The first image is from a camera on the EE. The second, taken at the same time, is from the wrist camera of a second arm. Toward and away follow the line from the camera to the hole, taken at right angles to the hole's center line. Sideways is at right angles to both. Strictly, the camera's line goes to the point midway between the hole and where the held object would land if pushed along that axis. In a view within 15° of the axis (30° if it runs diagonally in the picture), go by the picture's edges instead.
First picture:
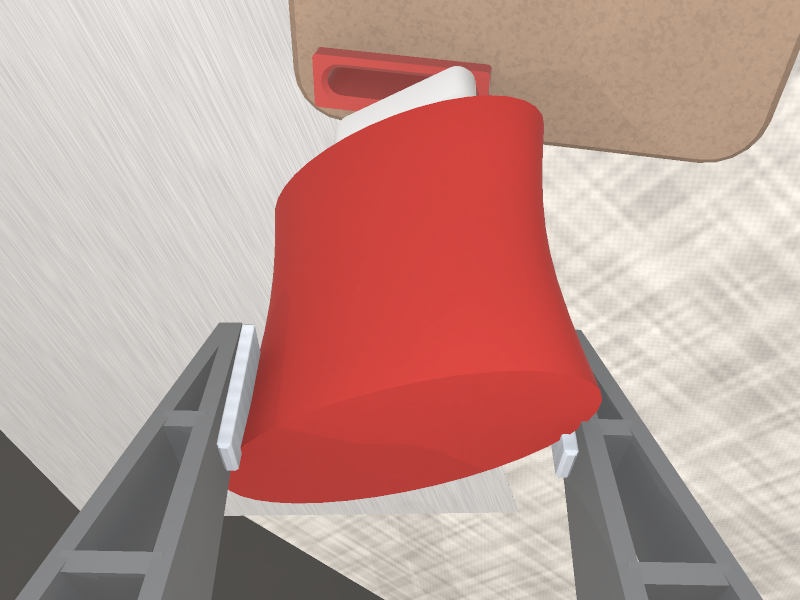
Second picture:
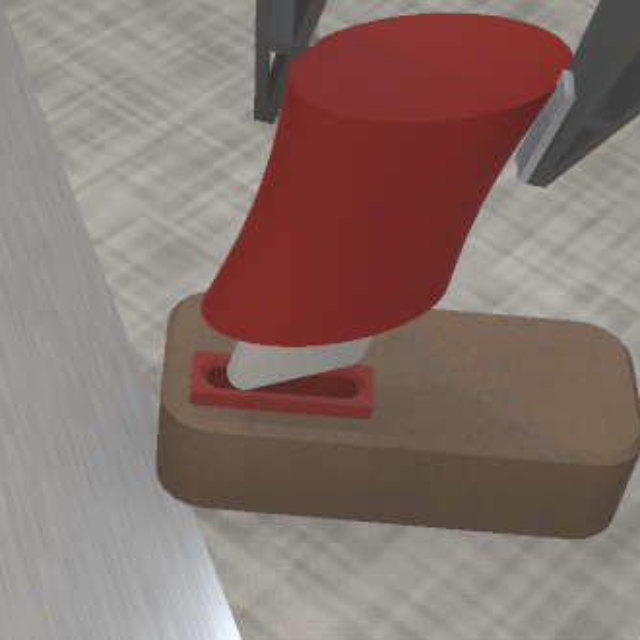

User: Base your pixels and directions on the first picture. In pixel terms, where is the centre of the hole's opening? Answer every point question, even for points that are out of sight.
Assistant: [399, 90]
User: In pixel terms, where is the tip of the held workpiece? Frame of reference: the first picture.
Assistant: [403, 103]
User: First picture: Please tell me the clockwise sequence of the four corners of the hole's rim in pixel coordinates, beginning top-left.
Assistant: [326, 67], [473, 83], [471, 112], [328, 96]
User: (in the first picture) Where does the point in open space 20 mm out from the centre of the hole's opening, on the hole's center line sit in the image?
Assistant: [376, 140]
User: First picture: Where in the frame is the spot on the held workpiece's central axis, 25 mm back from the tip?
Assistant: [401, 187]
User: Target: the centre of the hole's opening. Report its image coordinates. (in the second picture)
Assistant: [282, 378]
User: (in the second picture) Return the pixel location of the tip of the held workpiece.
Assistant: [294, 365]
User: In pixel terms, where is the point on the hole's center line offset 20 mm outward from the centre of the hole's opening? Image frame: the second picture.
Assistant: [294, 300]
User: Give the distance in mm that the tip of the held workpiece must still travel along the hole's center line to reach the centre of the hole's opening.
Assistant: 4.2 mm
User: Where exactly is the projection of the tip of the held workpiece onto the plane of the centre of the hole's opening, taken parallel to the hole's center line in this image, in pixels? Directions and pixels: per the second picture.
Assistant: [291, 381]
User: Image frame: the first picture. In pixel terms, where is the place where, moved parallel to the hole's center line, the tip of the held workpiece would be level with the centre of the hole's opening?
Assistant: [407, 94]
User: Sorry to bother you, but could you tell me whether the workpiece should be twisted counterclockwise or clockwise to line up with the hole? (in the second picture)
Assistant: Clockwise
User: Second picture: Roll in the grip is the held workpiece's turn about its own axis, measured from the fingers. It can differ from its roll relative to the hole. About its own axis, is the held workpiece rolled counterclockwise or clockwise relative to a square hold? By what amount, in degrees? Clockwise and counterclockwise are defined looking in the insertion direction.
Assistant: 29.1° counterclockwise
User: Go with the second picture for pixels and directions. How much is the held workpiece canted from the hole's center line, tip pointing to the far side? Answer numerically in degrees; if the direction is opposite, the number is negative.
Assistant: 5.1
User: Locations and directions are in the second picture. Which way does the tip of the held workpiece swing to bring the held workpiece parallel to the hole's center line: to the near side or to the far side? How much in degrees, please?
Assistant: 5.1° to the near side
